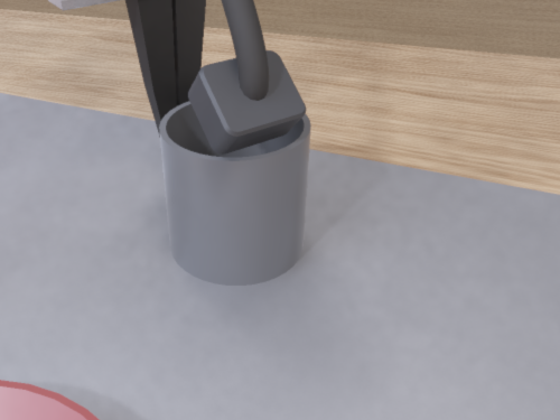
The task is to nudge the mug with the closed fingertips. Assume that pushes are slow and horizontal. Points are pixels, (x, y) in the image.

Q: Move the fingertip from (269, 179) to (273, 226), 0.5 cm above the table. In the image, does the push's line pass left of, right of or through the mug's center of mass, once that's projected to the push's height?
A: Right of it

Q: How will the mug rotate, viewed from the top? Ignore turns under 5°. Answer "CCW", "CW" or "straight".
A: CW
